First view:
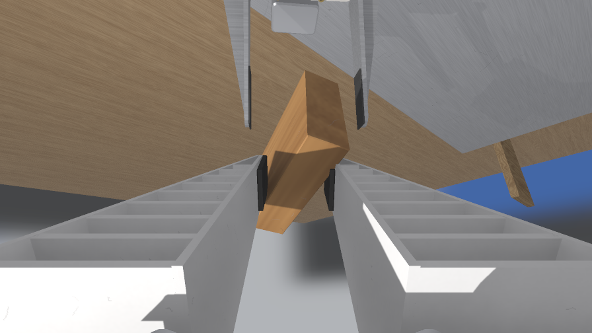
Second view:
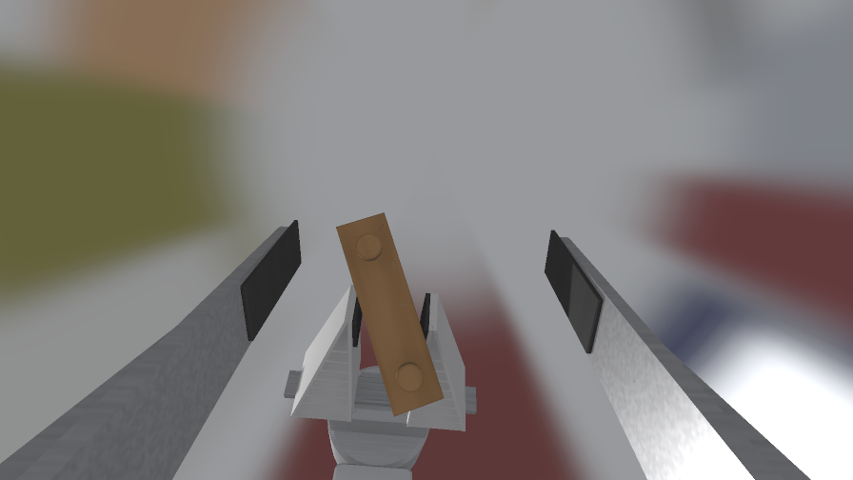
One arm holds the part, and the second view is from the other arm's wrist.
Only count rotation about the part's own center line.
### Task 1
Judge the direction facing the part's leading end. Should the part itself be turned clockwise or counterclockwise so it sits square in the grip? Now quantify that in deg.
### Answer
Clockwise, 24.0 degrees
